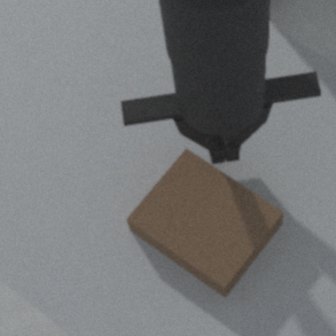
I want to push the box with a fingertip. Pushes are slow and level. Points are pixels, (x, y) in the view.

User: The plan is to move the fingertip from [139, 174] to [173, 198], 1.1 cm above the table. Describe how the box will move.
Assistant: It slides along with almost no turn.

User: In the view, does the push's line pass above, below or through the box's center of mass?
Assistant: Through it

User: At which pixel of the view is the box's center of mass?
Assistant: [205, 221]

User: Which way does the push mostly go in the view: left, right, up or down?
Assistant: right
